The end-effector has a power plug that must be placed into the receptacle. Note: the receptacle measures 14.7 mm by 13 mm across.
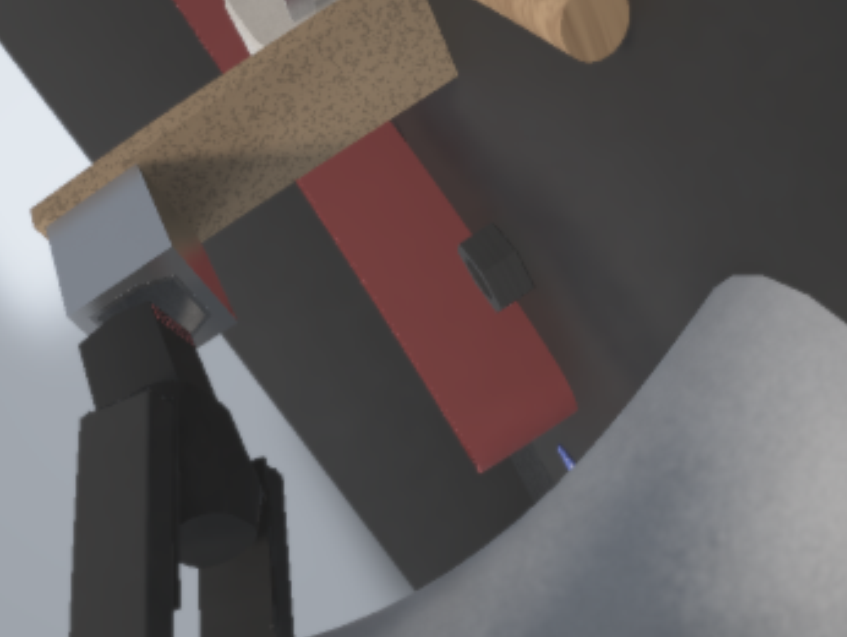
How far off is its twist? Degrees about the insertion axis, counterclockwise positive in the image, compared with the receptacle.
+7

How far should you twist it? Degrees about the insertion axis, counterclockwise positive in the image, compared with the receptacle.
-7

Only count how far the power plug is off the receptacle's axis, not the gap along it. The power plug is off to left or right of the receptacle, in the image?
Left

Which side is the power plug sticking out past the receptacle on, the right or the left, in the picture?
left

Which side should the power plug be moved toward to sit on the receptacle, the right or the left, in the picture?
right

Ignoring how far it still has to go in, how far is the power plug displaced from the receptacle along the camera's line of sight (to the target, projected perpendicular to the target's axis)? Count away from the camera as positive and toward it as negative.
-3.6 mm
